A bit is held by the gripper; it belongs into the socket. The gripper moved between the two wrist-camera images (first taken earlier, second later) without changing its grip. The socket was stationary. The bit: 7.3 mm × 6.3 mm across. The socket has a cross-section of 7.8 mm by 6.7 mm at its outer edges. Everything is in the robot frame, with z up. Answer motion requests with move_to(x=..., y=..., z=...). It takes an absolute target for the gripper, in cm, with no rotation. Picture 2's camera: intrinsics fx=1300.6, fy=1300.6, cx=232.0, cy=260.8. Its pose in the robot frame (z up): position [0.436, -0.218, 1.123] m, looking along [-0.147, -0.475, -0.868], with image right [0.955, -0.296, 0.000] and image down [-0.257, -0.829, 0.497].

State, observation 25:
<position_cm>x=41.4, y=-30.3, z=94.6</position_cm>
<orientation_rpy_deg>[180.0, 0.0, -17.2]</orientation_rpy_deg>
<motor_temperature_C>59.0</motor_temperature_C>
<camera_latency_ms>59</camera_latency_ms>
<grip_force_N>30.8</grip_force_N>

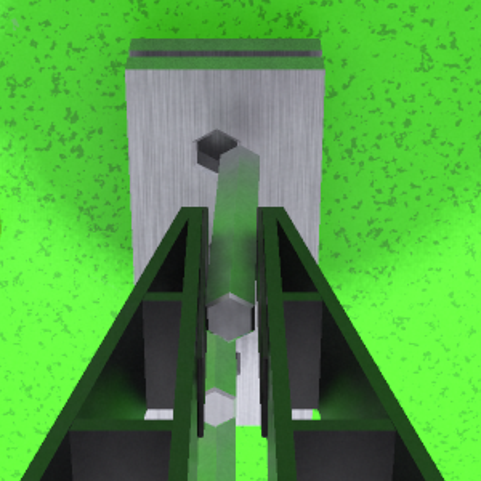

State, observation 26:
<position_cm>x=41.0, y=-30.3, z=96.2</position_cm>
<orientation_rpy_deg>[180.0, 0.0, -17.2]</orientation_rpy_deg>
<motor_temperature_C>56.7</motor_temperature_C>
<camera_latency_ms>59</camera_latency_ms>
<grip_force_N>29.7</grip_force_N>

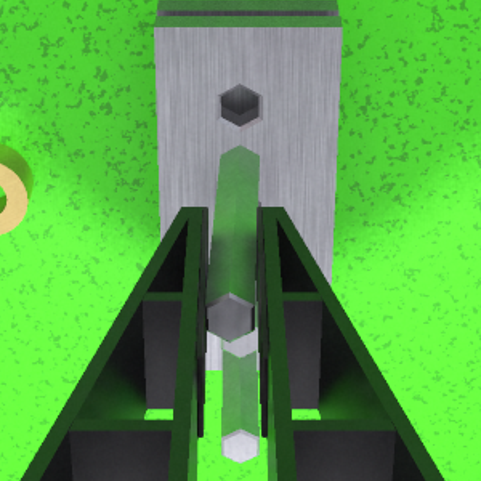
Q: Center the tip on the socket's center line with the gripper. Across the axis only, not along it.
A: move_to(x=41.0, y=-30.3, z=96.2)

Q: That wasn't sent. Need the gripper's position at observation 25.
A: x=41.4, y=-30.3, z=94.6

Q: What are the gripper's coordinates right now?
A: x=41.0, y=-30.3, z=96.2
